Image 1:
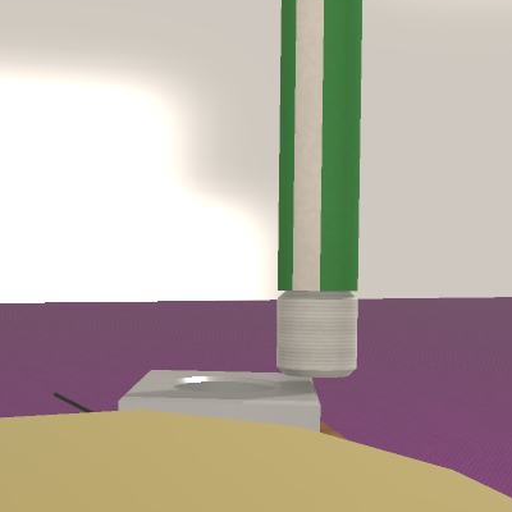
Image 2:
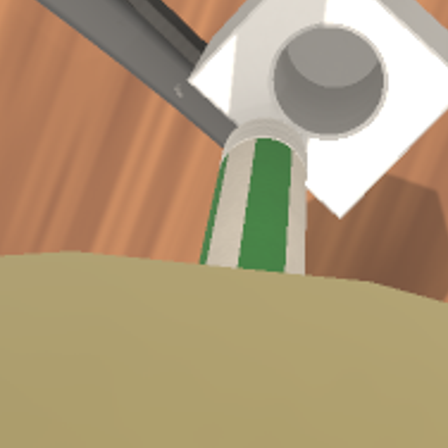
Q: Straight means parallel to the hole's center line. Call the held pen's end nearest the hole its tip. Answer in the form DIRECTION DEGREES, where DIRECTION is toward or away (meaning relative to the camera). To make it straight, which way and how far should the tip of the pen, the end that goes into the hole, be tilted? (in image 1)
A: away 2
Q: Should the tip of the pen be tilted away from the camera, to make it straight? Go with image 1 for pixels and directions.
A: Yes
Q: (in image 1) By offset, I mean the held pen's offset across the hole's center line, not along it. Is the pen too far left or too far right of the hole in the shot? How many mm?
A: Right, 11.7 mm
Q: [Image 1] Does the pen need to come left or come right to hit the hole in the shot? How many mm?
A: Left, 11.7 mm
